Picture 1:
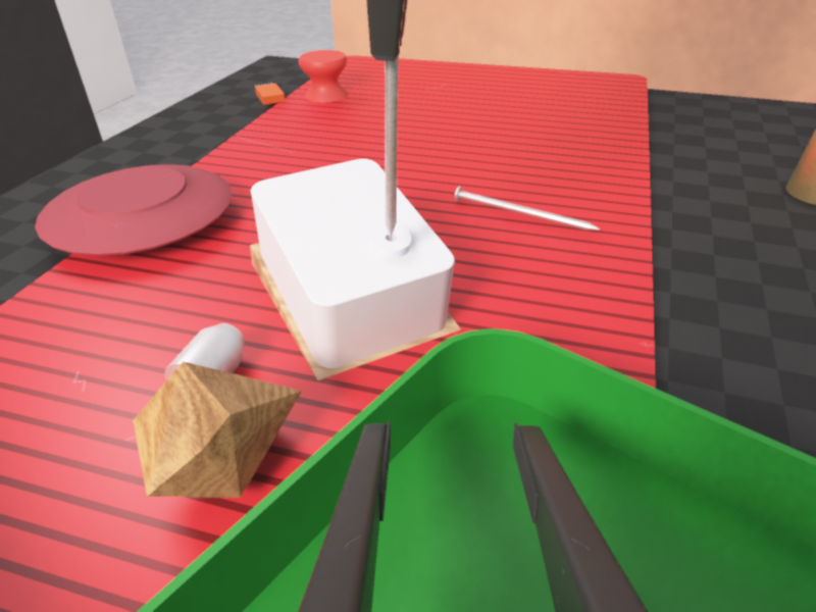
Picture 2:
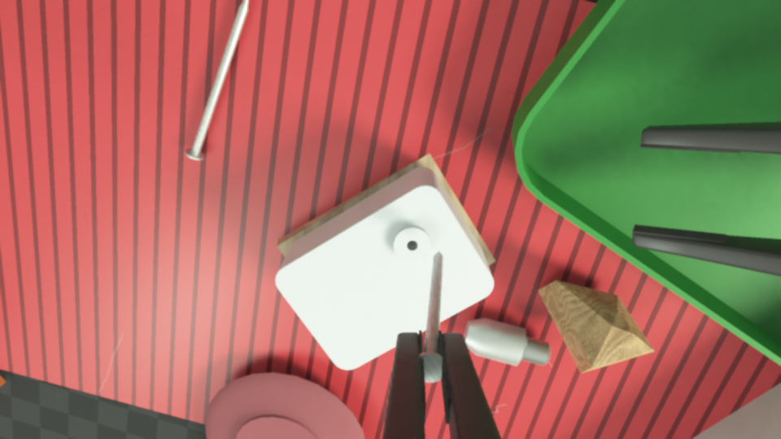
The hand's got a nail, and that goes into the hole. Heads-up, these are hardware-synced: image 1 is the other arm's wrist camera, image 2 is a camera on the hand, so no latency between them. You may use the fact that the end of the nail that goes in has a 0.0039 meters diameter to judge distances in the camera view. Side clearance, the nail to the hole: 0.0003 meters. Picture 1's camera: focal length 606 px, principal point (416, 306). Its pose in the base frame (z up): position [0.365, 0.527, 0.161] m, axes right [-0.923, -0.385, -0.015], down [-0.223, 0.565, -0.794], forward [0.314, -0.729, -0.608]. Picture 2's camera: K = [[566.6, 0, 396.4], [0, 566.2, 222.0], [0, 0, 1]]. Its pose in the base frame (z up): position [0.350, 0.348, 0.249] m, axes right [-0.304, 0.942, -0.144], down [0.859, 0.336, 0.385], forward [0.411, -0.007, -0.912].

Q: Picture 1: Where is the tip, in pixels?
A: (390, 237)
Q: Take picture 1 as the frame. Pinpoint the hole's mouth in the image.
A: (391, 237)
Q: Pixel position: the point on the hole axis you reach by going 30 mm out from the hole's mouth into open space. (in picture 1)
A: (393, 166)
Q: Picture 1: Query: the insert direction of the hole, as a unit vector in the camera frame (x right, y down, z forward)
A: [-0.06, 0.70, 0.71]
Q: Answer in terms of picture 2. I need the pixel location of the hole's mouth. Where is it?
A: (412, 245)
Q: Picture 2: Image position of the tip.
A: (438, 251)
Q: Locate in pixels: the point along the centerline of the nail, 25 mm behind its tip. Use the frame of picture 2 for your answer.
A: (436, 280)
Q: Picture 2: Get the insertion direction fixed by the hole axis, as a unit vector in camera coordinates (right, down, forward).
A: [0.01, -0.31, 0.95]
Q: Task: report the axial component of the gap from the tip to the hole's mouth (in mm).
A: 8
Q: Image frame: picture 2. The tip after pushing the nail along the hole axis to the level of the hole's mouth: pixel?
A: (437, 244)
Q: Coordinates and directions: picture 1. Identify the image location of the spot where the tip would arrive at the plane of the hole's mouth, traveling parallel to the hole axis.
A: (390, 255)
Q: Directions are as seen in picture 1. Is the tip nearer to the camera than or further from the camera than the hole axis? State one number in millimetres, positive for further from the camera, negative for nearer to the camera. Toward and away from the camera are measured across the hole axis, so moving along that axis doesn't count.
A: -10
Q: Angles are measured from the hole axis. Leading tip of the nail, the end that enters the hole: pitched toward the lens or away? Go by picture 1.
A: Toward the lens
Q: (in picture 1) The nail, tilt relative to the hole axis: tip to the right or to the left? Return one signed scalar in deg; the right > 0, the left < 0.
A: +1.4
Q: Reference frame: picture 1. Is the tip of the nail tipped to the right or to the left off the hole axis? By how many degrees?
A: 1.4° right
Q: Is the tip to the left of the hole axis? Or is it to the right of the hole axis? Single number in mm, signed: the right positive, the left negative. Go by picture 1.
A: 0
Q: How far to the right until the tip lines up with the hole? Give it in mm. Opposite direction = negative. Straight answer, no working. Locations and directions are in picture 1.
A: 0
